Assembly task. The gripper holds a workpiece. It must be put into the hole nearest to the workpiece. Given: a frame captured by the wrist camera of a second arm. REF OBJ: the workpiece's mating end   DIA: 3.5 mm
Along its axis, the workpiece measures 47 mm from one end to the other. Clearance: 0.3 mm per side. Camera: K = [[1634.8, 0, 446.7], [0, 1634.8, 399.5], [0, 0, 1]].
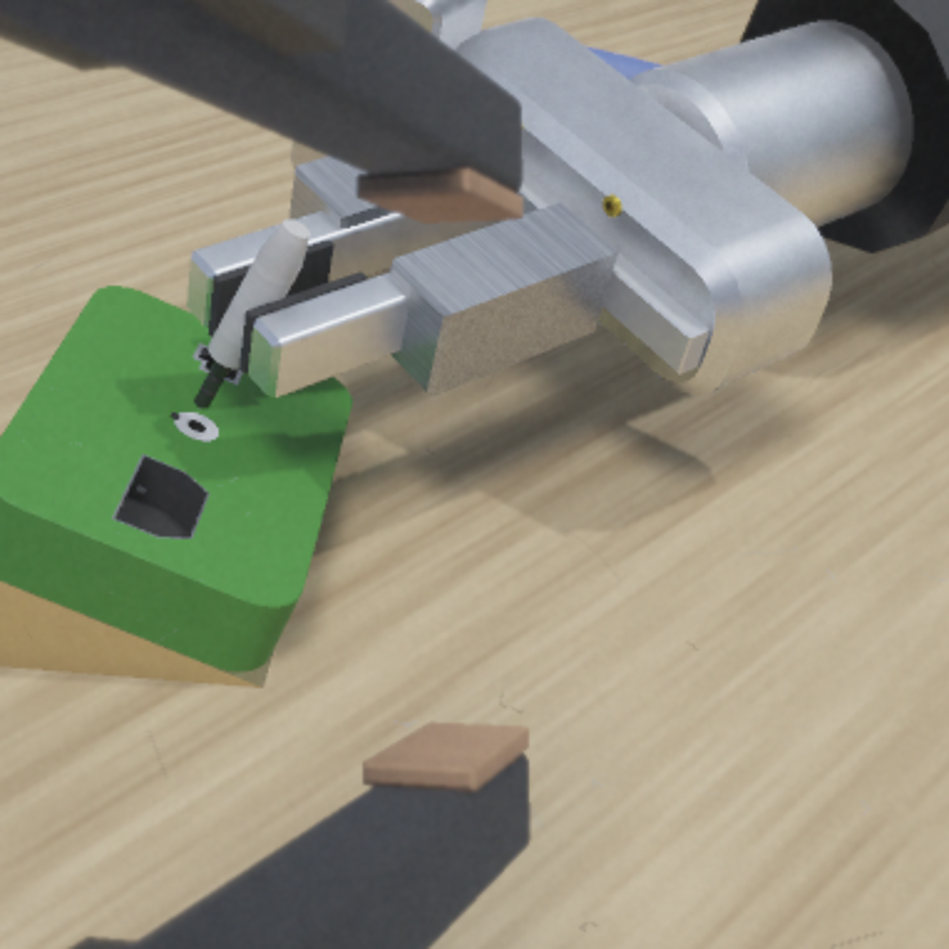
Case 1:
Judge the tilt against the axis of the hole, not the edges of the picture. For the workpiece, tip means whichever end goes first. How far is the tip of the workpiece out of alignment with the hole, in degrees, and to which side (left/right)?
4 degrees, left

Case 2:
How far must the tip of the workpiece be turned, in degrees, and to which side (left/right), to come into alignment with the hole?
4 degrees, right
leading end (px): [200, 405]
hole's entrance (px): [196, 426]
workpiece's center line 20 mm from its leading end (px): [240, 332]
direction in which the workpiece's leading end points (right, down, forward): [-0.47, 0.73, 0.50]
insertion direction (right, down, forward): [-0.41, 0.79, 0.45]
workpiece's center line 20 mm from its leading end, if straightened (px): [234, 326]
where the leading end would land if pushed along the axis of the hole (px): [192, 424]
